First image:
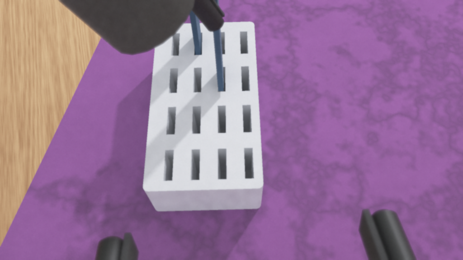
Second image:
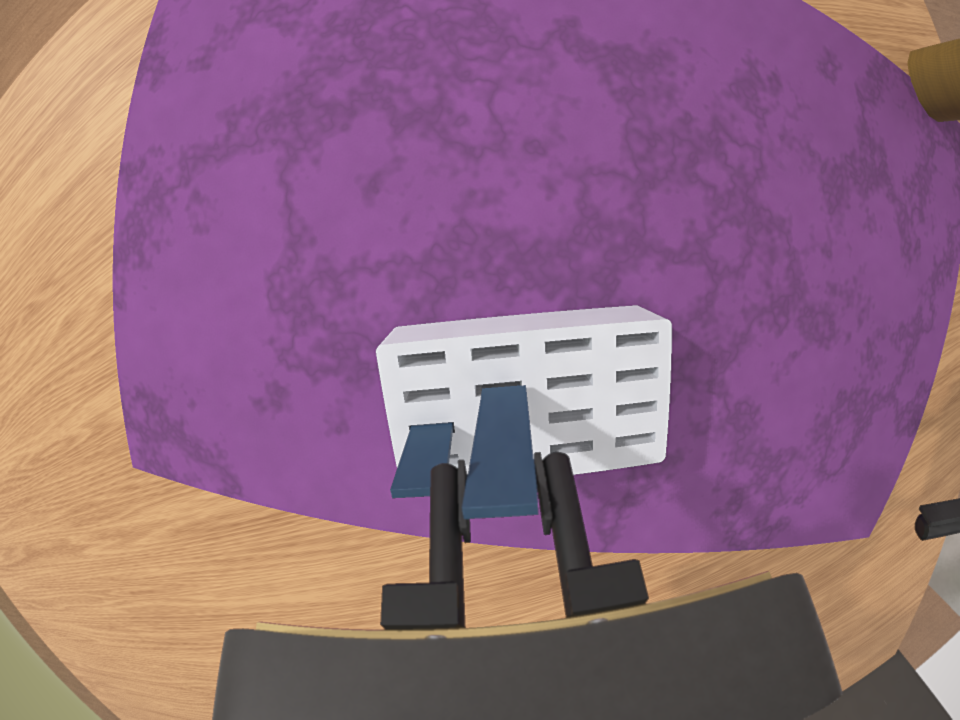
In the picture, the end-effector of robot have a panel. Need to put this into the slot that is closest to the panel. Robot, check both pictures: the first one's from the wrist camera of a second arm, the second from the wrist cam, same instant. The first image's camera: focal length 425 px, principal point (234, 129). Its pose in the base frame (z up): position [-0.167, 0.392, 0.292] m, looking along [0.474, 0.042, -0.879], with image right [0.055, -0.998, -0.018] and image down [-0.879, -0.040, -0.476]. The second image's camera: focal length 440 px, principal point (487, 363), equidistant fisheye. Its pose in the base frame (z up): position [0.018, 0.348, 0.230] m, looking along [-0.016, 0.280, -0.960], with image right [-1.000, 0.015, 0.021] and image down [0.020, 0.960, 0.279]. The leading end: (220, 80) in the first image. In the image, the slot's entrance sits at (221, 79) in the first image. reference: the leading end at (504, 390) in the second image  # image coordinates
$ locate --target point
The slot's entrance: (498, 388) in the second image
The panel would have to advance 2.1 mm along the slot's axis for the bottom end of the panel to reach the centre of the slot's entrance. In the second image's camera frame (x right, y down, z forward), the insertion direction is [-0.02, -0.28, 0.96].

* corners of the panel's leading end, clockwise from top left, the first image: (218, 69), (223, 69), (223, 91), (218, 91)
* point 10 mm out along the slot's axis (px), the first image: (220, 70)
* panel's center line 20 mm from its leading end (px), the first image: (219, 61)
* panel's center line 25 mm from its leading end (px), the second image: (503, 412)
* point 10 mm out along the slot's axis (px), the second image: (499, 396)
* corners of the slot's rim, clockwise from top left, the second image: (474, 385), (521, 380), (522, 392), (475, 396)
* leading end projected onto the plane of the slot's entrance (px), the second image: (504, 389)
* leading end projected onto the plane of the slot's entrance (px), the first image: (220, 81)
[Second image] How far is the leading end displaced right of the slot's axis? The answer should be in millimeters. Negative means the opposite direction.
2.5
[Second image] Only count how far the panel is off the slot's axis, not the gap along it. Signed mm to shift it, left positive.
2.5 mm
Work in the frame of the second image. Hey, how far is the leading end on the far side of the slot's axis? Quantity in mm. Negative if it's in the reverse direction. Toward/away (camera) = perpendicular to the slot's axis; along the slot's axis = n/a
0.5
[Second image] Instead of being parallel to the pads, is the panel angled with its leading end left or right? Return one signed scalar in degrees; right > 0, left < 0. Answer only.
4
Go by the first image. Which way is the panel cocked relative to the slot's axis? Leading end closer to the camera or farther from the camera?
closer
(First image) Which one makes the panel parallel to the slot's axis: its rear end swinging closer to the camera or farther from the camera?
closer
